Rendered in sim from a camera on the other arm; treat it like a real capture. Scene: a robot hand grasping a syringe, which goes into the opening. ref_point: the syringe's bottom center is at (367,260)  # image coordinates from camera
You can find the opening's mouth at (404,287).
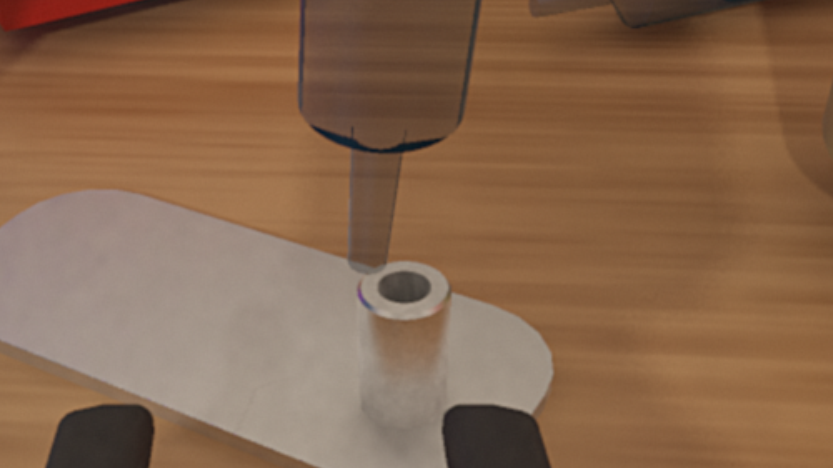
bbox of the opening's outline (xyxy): [377, 270, 431, 303]
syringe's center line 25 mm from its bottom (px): (389,14)
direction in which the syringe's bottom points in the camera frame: [-0.02, 0.64, 0.77]
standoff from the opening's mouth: 10.5 mm
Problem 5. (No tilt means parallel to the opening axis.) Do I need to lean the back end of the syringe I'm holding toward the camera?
No.
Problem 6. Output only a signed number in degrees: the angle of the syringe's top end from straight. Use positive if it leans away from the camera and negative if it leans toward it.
-7
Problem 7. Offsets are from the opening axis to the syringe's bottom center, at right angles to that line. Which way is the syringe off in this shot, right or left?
It's off to the left.
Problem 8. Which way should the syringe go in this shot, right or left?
It should go right.
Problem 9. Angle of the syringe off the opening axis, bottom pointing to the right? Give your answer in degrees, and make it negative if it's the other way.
-4
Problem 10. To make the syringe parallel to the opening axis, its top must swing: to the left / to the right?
left
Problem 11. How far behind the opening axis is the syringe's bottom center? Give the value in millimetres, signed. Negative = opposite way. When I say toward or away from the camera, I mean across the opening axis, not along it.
-10.1
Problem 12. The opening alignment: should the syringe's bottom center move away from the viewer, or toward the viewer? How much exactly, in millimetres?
away, 10.1 mm
